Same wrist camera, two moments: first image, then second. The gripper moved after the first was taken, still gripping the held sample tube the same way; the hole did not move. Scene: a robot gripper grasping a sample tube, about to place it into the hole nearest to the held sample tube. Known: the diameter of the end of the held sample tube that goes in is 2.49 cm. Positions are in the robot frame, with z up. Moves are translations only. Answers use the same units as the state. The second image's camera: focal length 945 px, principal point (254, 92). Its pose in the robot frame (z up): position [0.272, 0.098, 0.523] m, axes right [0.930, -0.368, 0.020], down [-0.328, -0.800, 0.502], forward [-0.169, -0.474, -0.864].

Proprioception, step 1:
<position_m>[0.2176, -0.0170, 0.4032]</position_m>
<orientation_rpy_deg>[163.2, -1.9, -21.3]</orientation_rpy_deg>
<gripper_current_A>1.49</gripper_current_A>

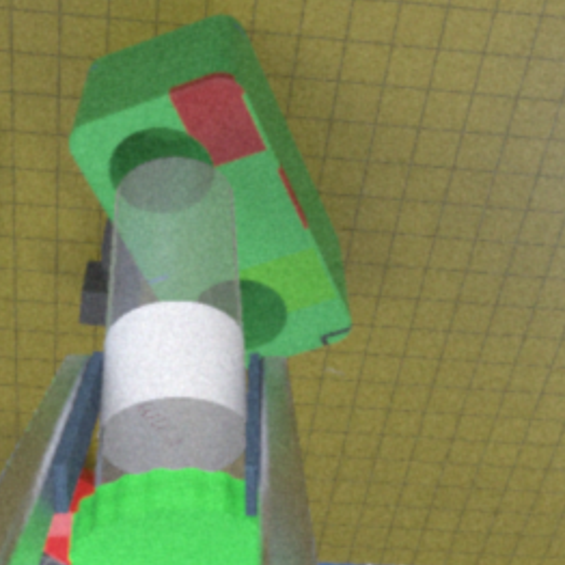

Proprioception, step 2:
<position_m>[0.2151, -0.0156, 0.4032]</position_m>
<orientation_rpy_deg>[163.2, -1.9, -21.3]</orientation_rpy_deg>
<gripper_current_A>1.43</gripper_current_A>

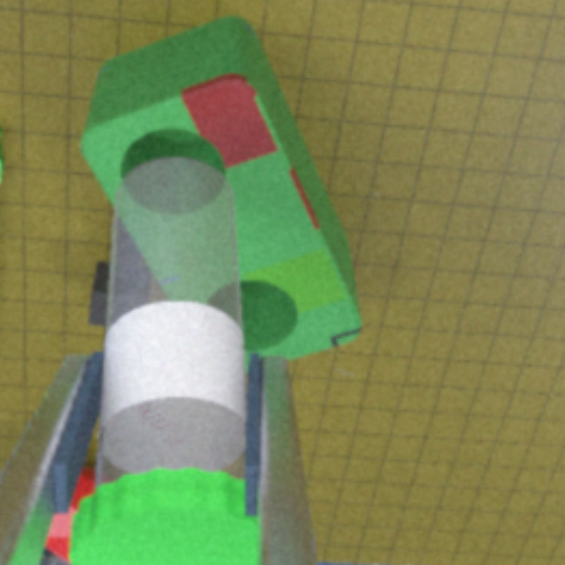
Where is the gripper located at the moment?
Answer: [0.2151, -0.0156, 0.4032]
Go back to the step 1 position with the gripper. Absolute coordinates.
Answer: [0.2176, -0.0170, 0.4032]
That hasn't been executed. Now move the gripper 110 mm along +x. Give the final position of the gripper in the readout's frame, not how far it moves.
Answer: [0.3251, -0.0156, 0.4032]
